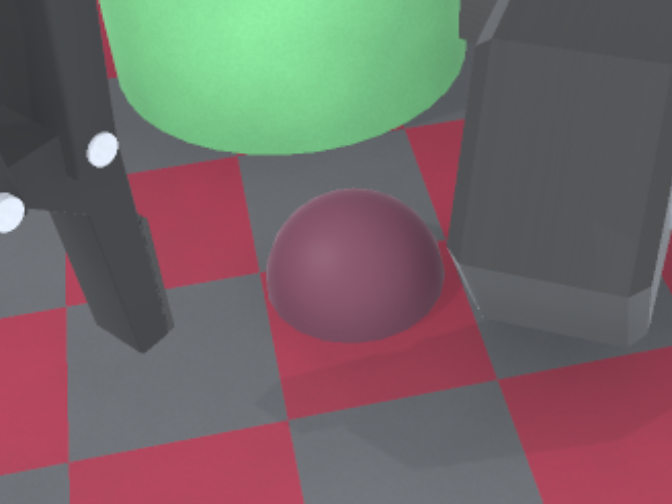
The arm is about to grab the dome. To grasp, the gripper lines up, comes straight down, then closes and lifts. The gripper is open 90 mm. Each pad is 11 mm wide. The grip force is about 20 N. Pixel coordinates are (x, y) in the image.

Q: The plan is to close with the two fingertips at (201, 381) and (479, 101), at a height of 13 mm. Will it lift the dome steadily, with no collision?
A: No
